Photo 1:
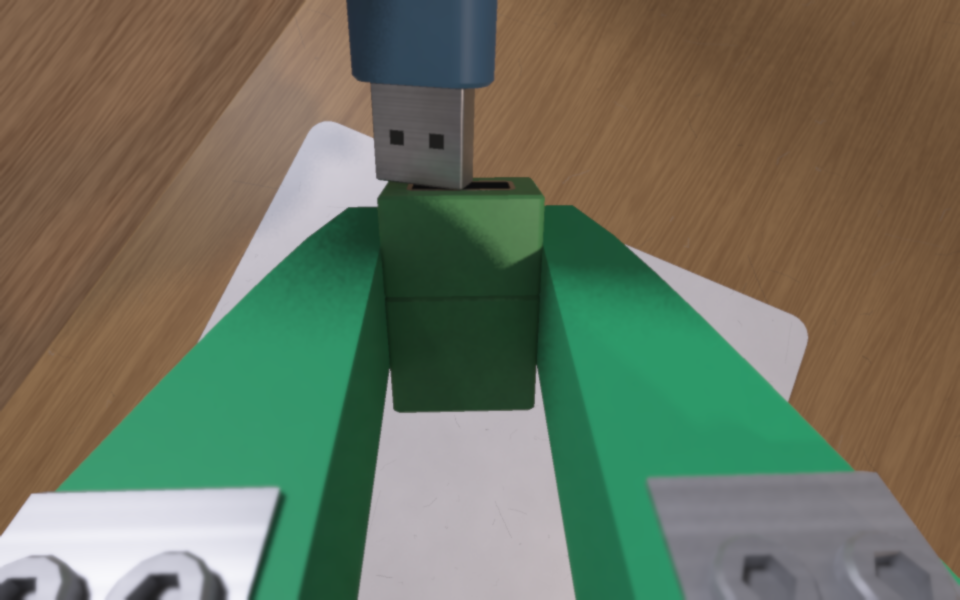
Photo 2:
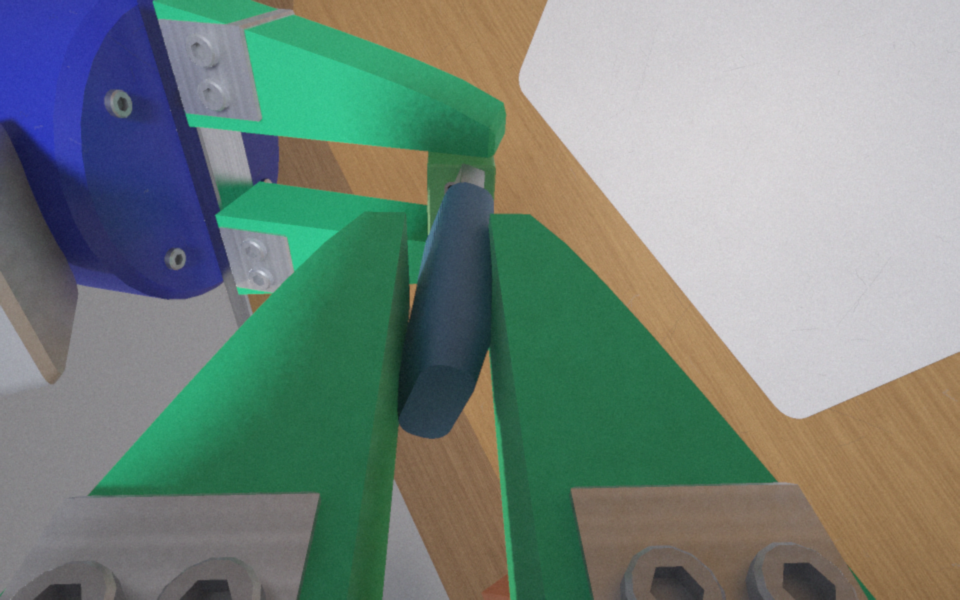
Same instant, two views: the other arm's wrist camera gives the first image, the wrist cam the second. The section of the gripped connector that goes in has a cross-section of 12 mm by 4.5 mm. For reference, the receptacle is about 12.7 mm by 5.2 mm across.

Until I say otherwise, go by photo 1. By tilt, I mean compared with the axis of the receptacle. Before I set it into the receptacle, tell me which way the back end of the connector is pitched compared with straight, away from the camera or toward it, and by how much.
Toward the camera by 5°
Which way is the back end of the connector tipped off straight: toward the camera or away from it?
The back end is tipped toward the camera.
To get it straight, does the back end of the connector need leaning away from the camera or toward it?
Away from the camera
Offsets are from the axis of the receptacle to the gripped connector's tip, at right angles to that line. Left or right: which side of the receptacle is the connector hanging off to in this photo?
left
